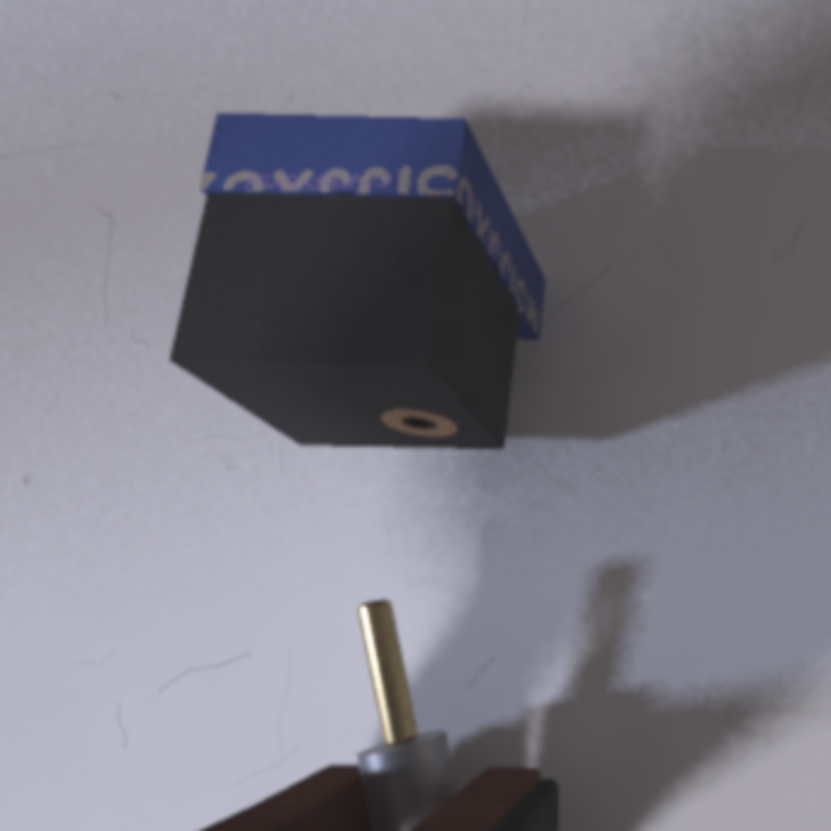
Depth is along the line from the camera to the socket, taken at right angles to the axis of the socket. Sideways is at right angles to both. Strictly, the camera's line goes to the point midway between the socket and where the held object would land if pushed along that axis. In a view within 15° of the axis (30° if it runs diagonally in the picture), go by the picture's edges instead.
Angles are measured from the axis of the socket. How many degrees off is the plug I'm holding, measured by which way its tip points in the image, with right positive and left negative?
-18°
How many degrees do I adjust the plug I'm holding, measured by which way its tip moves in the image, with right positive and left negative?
18°
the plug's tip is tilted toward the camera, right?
yes
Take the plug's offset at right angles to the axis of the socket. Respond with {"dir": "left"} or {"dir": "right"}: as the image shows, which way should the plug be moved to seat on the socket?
{"dir": "right"}
